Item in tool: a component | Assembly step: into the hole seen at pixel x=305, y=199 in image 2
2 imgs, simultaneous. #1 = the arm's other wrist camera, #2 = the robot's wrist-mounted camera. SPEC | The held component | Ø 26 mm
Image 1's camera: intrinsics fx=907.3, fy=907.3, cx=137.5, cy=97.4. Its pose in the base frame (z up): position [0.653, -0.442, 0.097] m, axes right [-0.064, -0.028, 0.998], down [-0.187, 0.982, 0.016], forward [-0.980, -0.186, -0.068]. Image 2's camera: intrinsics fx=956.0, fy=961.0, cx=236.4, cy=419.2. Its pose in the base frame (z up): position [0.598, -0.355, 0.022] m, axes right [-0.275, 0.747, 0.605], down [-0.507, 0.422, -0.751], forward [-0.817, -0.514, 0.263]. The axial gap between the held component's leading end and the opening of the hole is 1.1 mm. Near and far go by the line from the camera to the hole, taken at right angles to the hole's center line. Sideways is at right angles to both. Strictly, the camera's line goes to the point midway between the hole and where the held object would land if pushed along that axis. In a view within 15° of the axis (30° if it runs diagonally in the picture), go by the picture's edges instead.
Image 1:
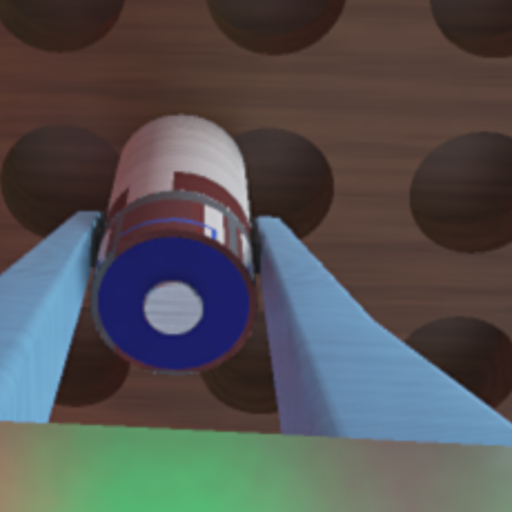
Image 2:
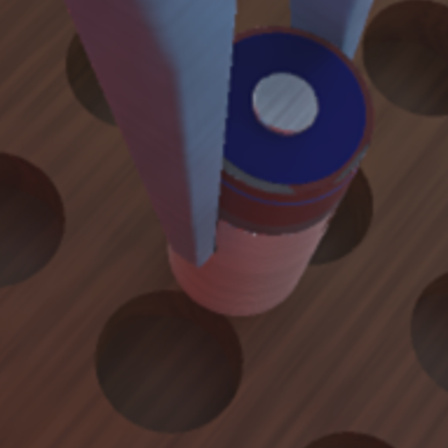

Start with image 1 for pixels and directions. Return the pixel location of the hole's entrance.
(267, 189)

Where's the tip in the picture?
(181, 173)

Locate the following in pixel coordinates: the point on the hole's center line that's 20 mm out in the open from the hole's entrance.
(274, 234)

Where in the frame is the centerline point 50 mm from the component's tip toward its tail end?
(173, 305)

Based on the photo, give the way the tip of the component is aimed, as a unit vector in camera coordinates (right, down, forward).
[0.07, -0.33, 0.94]

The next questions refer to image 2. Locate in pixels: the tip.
(236, 251)

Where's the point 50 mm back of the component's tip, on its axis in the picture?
(284, 106)

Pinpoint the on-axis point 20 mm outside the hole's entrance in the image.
(328, 147)

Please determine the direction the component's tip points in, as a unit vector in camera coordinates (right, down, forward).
[-0.13, 0.23, 0.96]

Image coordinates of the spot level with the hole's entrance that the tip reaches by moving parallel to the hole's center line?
(235, 253)

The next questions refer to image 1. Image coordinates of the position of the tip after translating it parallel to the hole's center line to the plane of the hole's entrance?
(181, 171)

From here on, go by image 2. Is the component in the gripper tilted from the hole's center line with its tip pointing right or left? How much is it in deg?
0 degrees

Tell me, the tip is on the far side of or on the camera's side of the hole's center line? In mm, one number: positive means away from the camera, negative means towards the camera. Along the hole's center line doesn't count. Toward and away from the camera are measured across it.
-16.0

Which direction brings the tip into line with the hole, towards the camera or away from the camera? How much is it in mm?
Away, 16.0 mm

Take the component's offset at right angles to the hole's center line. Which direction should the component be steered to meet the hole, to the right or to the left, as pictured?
It should be steered to the right.

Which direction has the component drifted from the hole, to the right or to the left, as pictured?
It has drifted to the left.
